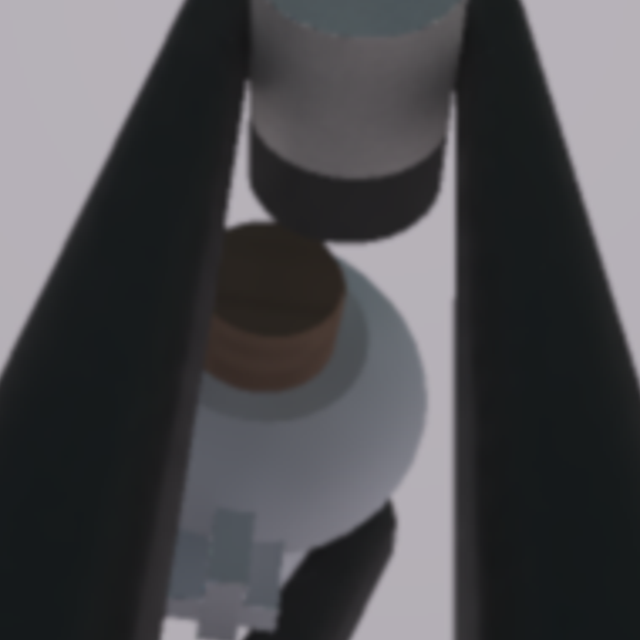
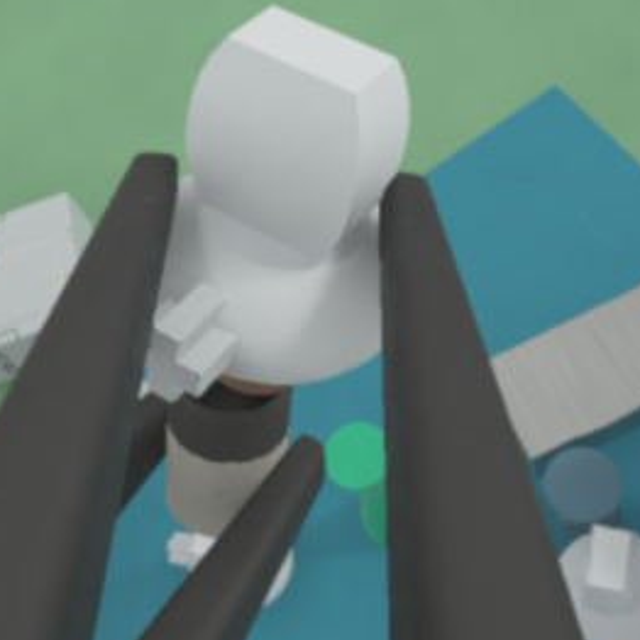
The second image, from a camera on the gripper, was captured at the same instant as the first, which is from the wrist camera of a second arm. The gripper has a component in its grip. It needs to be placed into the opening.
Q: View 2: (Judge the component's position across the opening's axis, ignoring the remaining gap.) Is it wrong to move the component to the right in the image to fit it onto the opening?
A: Yes
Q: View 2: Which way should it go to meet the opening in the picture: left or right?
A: Left
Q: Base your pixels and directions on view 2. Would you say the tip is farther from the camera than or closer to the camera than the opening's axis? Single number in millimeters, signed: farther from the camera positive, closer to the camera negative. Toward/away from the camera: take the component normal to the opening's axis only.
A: -6.7
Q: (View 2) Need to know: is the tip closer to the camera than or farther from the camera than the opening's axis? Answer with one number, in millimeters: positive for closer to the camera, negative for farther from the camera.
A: 6.7
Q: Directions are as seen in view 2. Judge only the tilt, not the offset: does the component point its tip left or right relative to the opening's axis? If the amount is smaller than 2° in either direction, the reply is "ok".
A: Left
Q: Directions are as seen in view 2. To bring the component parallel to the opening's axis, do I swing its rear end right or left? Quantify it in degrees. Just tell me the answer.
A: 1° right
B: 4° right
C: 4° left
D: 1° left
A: C
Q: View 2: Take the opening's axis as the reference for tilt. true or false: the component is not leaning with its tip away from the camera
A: false
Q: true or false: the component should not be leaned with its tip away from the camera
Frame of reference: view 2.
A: true
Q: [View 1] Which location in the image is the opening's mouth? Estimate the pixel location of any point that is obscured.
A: (344,173)
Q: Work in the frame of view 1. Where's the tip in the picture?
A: (269,276)
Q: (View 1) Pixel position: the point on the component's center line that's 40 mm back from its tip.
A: (223,526)
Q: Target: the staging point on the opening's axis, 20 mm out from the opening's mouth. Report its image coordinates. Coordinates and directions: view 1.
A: (333,316)
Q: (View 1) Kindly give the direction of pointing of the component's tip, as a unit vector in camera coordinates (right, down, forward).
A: [0.16, -0.77, -0.62]
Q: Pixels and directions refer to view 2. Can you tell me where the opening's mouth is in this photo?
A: (231,374)
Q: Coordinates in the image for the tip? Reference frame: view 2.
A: (256,355)
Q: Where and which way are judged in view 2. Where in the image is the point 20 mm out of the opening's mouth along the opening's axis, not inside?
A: (238,260)
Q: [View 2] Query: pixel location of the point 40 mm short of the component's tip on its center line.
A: (302,104)
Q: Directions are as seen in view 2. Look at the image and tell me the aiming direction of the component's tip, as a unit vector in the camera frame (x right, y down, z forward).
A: [-0.14, 0.80, 0.59]
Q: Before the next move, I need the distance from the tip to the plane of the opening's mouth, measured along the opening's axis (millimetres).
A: 9.8 mm
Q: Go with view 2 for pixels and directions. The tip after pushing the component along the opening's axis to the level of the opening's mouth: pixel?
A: (252,409)
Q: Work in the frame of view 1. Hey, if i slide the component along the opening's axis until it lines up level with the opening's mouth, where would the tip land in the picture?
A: (272,203)
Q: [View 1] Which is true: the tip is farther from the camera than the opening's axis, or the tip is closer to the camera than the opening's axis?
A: Closer
